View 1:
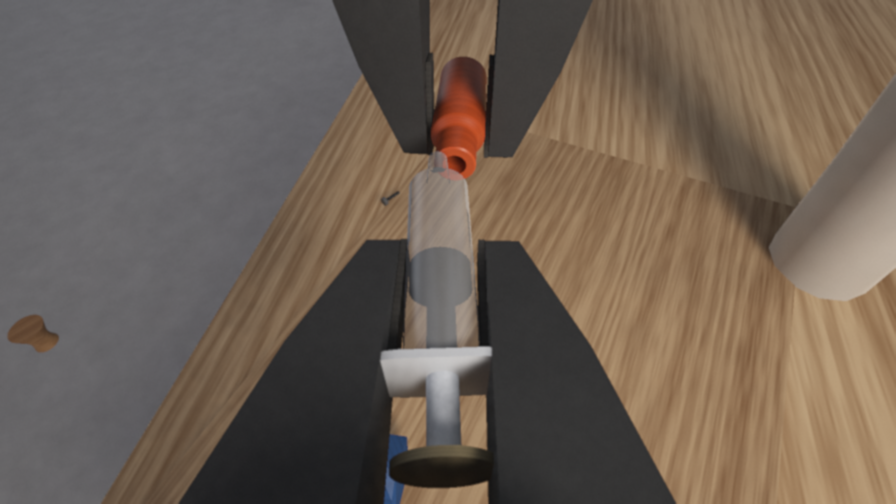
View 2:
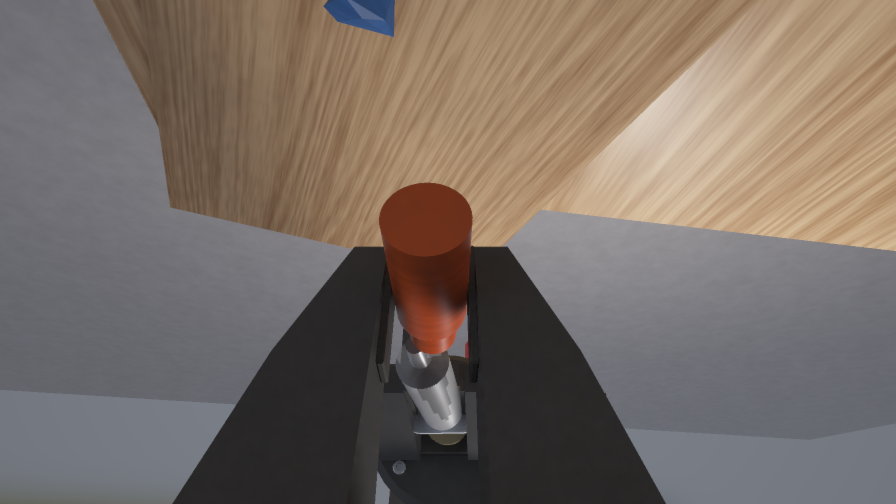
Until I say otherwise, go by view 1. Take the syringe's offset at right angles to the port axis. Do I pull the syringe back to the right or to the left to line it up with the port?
right
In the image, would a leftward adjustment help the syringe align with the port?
No
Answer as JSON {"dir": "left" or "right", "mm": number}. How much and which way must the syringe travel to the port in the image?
{"dir": "right", "mm": 4.5}
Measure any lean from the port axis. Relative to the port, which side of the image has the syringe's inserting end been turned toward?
Left
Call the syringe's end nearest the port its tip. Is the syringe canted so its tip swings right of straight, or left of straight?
Left
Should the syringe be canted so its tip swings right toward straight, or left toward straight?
Right
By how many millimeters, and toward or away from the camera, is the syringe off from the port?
2.1 mm toward the camera.
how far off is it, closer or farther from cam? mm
closer, 2.1 mm
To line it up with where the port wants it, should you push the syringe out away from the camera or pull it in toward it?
Push out
